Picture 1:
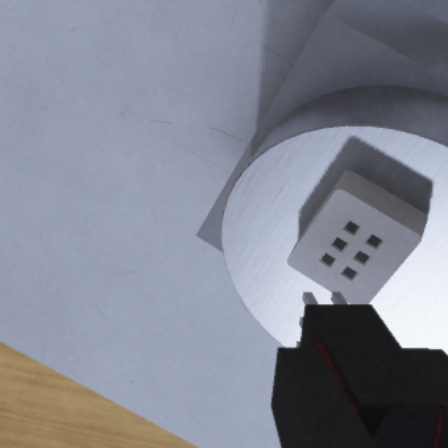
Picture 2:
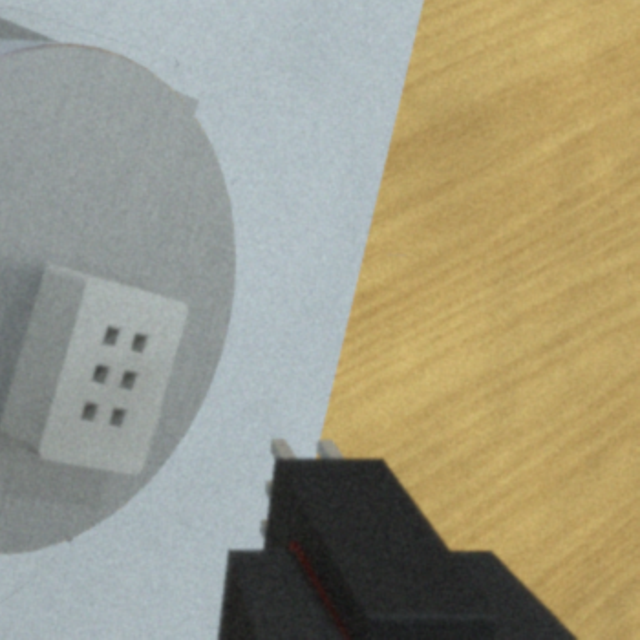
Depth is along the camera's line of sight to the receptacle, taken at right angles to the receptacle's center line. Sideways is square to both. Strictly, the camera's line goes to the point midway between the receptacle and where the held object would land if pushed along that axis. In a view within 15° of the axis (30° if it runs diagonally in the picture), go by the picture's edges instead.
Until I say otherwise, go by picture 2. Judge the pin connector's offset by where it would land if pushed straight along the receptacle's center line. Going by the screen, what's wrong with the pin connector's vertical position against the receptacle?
It's low
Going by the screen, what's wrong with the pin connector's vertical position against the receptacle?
It's low
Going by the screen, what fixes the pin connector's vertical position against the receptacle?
Bring it higher
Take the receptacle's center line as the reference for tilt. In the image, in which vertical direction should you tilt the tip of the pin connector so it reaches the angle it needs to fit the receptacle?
Down
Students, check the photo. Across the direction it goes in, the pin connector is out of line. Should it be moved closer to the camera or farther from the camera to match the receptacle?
Closer
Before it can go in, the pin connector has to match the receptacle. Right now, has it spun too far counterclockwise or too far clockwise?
counterclockwise
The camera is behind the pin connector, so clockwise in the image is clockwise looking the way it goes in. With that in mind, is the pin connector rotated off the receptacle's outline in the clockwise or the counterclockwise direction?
It's rotated off in the counterclockwise direction.
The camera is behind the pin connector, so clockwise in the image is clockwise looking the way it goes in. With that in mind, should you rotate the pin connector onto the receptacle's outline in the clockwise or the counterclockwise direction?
Rotate it in the clockwise direction.
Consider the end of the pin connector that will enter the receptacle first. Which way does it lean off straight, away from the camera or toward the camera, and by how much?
Away from the camera, 24°
